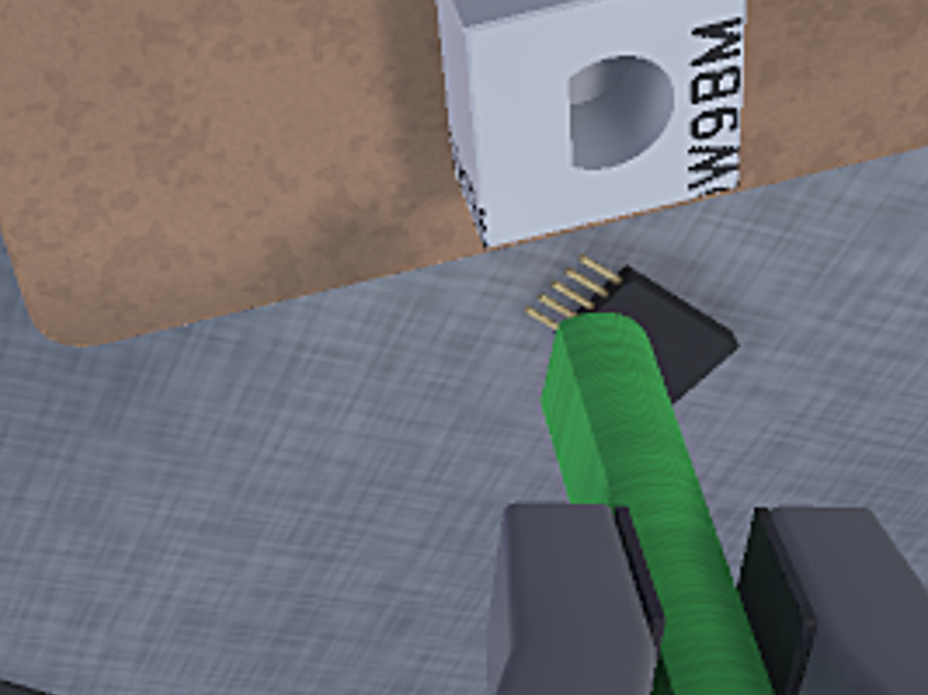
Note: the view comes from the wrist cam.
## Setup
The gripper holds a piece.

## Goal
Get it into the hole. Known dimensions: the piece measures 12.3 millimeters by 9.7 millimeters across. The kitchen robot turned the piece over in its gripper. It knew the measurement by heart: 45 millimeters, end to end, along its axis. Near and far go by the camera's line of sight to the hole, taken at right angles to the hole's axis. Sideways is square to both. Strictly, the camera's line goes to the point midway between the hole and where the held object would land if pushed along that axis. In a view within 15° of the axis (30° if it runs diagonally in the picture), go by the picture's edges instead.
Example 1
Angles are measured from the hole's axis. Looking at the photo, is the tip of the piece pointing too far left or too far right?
It's pointing too far right.
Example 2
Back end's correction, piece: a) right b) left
a
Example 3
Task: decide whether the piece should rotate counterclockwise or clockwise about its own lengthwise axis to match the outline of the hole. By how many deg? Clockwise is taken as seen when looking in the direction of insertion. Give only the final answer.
counterclockwise, 12°
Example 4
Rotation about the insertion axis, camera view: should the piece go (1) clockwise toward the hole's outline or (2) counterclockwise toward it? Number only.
2
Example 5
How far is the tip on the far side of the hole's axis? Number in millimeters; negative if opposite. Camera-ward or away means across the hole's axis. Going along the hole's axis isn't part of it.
7.4
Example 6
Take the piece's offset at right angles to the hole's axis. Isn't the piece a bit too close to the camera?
No
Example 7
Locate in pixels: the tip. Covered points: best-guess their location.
(584, 358)
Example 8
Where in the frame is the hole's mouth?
(609, 114)
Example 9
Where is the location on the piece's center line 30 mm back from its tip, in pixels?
(661, 600)
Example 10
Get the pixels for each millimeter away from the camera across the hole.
7.9
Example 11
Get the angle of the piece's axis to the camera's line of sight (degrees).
46°
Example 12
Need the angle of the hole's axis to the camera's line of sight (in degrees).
40°
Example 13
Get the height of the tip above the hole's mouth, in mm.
21.8 mm
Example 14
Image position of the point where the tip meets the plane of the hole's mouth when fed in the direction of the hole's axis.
(526, 217)
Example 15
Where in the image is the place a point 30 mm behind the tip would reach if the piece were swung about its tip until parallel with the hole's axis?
(681, 593)
